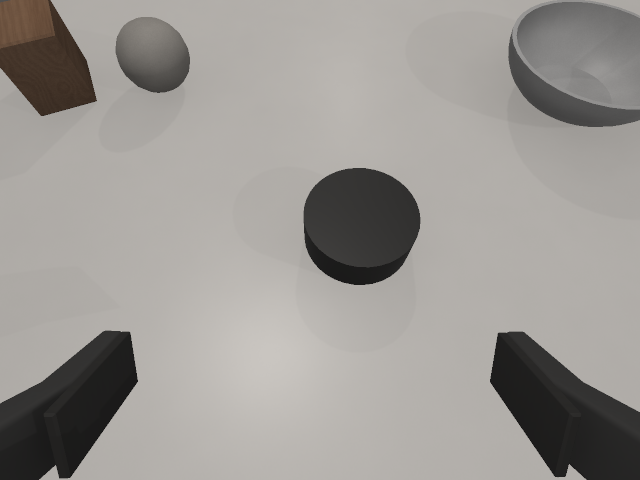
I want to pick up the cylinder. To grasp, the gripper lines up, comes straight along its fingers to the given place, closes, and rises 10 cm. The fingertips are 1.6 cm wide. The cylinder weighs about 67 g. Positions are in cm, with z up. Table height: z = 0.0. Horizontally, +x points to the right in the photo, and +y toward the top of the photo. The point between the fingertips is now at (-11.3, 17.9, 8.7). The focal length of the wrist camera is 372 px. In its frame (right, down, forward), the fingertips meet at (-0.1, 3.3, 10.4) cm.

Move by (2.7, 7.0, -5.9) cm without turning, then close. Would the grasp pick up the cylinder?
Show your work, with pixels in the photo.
Open fingertips: (270, 238) and (467, 239)
Their height above the table: 2.8 cm
Way in: clear.
The fingers overlap it by 0.2 cm from their tips.
They meet a corner or a slope.
That's too steep for friction to hold.
Answer: No.
